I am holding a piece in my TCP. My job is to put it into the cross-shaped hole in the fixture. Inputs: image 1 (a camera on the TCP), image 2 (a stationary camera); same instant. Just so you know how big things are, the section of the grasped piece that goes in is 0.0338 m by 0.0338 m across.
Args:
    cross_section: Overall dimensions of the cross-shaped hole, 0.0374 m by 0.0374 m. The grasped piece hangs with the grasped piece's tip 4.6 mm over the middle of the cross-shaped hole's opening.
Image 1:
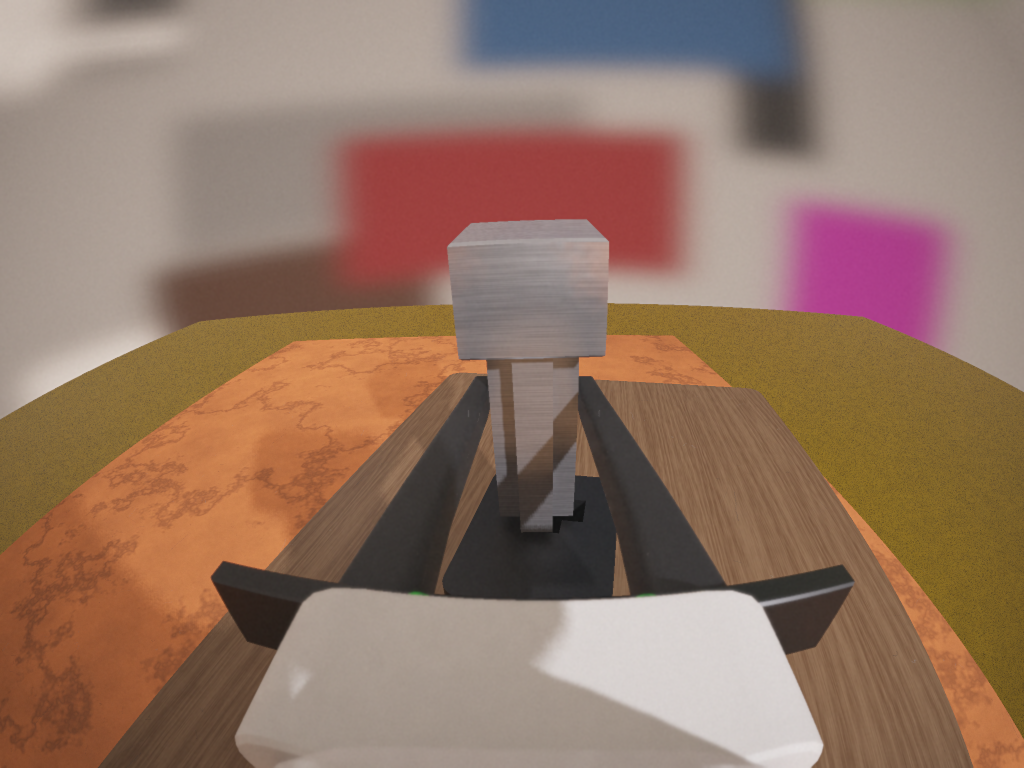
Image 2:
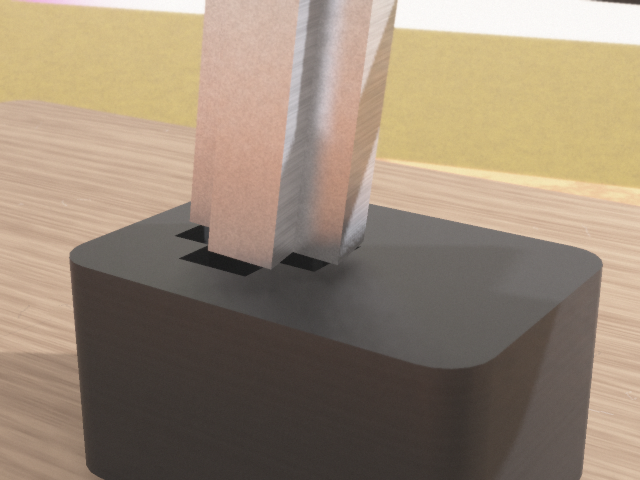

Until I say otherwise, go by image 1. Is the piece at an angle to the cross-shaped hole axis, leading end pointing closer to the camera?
No
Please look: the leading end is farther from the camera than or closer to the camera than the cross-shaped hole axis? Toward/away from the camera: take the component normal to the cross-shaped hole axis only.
Closer
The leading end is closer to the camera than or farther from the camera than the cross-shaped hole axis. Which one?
Closer
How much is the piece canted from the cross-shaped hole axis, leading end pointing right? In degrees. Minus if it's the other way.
1
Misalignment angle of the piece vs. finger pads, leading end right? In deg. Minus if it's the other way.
1
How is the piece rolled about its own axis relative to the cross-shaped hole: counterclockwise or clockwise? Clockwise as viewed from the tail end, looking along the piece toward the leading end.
Counterclockwise
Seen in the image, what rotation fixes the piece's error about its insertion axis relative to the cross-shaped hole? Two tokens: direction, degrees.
clockwise 11
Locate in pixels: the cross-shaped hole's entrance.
[546, 507]
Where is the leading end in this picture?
[536, 506]
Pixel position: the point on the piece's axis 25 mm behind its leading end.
[535, 465]
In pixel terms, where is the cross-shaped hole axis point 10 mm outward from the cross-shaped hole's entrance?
[547, 490]
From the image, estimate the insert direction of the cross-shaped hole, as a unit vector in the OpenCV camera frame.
[0.02, 0.93, 0.36]
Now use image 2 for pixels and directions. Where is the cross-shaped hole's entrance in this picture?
[266, 241]
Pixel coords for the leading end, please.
[276, 231]
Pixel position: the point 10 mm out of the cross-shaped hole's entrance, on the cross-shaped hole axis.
[265, 197]
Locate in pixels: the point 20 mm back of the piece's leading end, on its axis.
[286, 141]
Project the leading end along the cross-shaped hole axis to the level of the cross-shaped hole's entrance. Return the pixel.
[277, 252]
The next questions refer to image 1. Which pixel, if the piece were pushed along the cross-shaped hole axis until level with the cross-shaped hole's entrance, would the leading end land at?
[536, 513]
